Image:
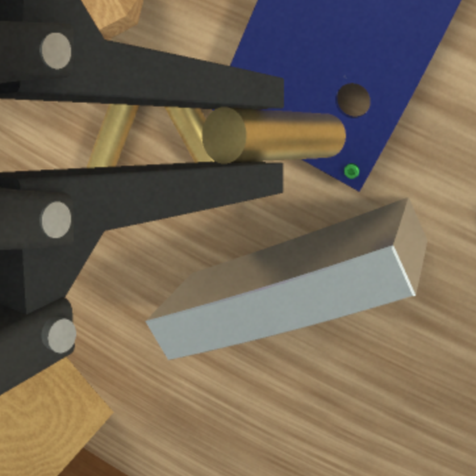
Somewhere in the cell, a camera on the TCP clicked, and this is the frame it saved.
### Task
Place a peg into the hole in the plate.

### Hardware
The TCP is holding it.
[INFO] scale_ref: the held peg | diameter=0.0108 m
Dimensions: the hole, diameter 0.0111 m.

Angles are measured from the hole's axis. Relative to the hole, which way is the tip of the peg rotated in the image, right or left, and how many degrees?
Right, 16 degrees
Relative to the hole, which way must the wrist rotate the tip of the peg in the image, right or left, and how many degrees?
Left, 16 degrees
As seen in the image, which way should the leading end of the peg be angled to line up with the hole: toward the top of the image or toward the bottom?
top
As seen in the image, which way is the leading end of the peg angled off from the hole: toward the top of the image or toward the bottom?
bottom
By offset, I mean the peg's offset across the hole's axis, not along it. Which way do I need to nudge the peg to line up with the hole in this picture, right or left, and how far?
Left, 1.1 mm
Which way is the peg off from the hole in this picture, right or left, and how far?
Right, 1.1 mm
